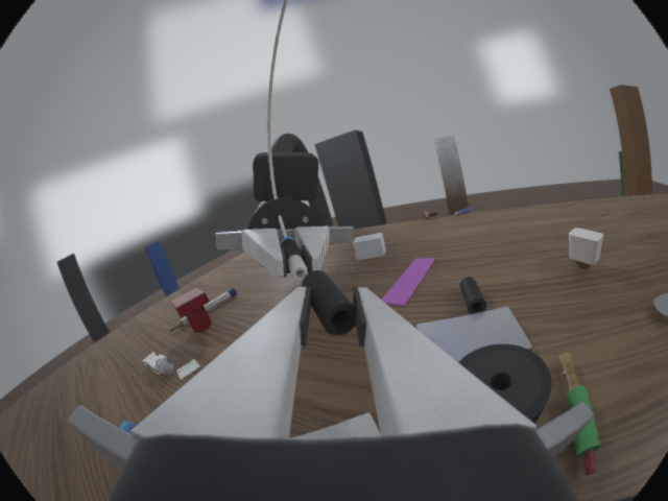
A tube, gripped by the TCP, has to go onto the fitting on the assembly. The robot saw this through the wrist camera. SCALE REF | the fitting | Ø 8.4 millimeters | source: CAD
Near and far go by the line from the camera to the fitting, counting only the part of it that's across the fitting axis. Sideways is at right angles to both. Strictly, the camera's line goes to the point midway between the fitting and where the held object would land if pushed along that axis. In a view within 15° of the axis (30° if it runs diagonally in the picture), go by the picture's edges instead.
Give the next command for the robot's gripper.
Tilt the tube's back end 4° left and 5° closer to the camera, pivoting on its leading end. Shift the tube 4.7 mm left and 7.3 mm closer to the camera. Then push it straight on.
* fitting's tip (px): x=300, y=273
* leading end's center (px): x=315, y=283
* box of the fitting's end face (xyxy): [293, 267, 306, 280]
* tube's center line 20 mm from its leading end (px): x=329, y=303
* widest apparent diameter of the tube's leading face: 29 px
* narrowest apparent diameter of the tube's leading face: 25 px
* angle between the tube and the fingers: 20°
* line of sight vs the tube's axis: 30°
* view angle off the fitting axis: 21°
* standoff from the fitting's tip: 2.3 mm
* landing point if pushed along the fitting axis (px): x=314, y=282
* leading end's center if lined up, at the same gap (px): x=300, y=275
